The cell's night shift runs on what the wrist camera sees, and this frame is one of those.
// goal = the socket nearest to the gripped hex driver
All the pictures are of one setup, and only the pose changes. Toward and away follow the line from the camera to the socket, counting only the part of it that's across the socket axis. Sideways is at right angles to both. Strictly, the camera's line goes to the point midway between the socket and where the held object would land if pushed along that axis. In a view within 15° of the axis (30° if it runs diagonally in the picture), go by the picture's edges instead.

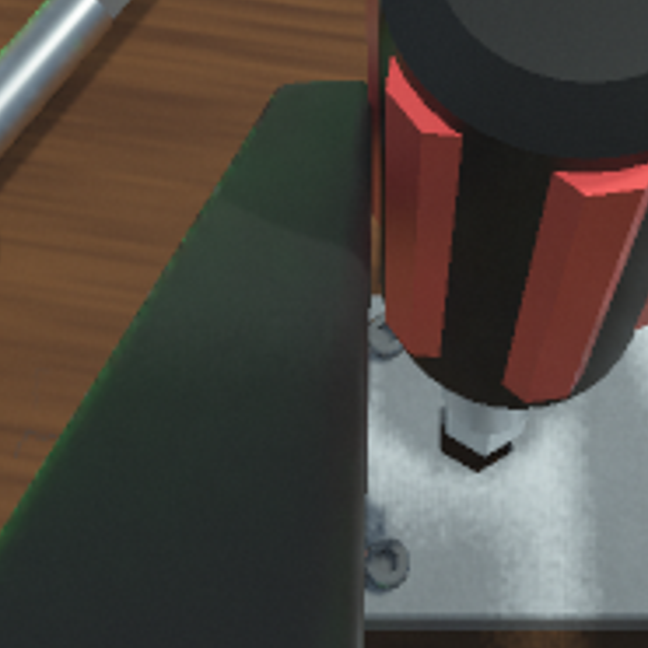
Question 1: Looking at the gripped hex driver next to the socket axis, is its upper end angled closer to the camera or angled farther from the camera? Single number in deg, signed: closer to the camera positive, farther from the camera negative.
3

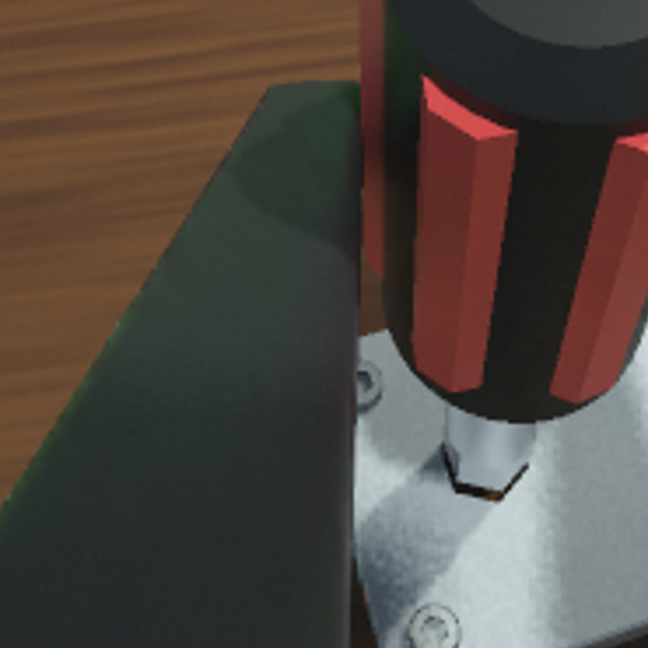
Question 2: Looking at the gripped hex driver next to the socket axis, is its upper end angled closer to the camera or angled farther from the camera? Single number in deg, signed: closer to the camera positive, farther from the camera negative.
0

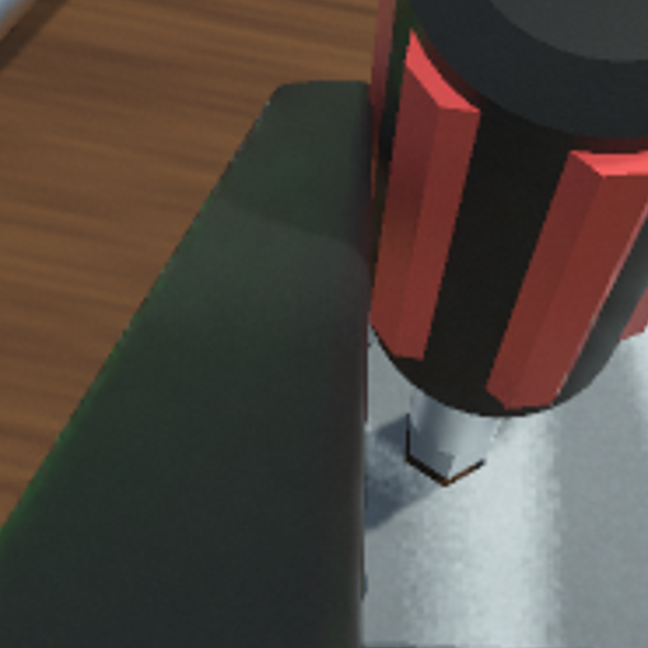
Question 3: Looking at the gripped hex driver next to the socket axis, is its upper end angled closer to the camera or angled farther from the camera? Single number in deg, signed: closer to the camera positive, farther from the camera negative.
0

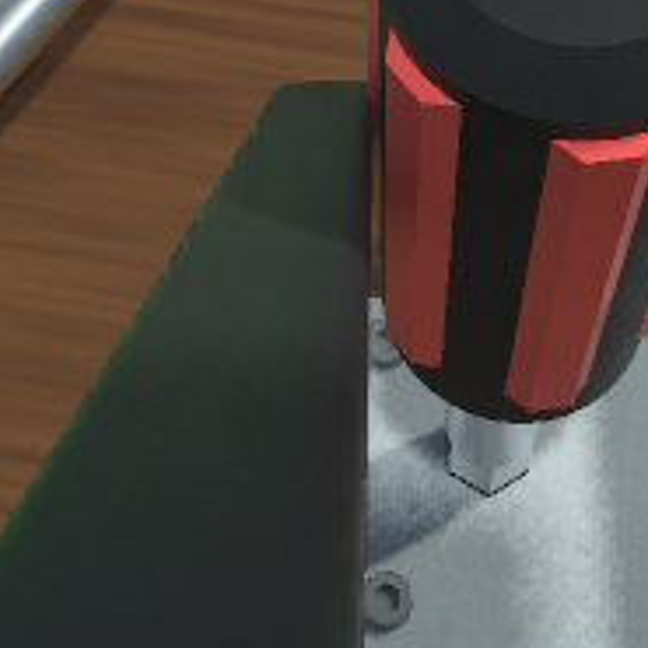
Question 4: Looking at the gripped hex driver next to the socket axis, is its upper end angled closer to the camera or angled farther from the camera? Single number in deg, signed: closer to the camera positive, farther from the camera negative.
0

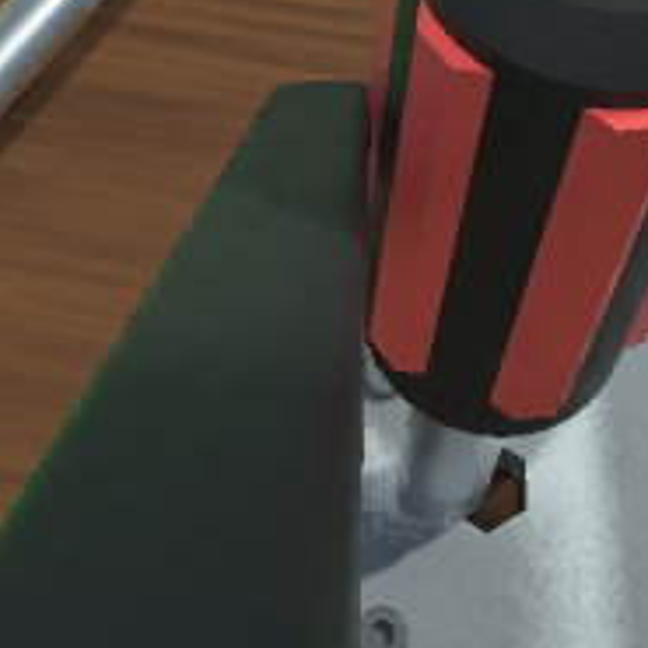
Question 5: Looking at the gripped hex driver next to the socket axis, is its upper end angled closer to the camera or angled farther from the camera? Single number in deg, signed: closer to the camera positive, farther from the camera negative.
-4

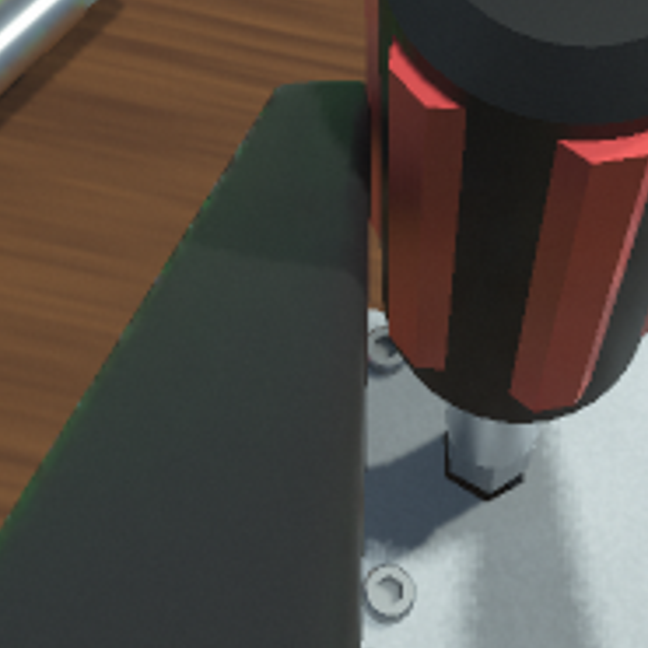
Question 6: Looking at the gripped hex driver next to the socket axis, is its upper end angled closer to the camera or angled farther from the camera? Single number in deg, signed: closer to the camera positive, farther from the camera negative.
12

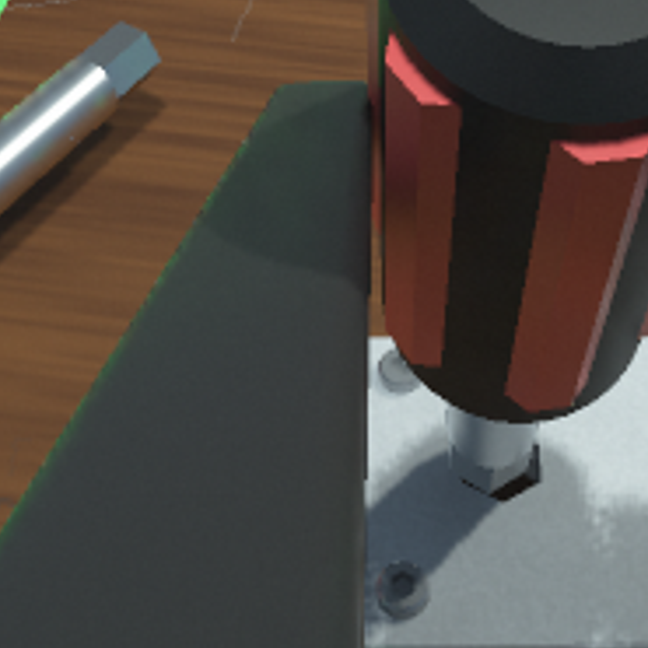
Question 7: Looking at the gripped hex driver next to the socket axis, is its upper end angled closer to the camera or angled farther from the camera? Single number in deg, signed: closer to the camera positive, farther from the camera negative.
19

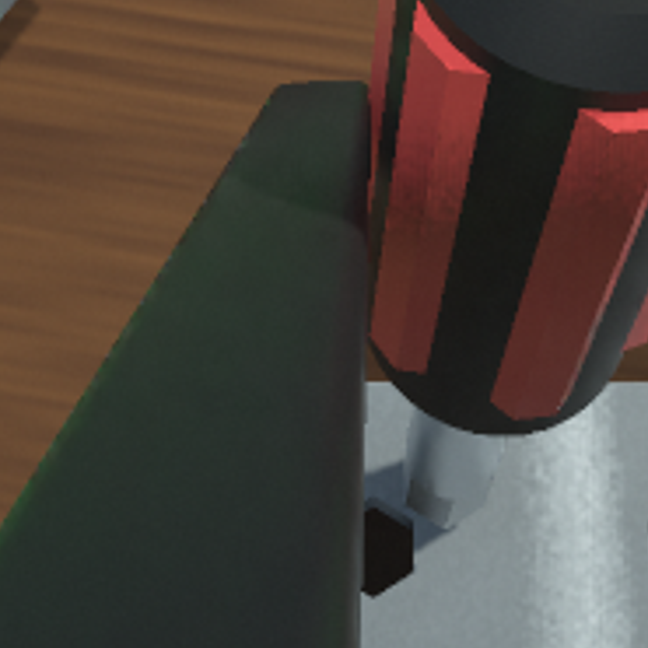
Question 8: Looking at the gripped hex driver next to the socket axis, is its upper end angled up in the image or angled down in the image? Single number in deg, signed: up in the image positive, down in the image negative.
9
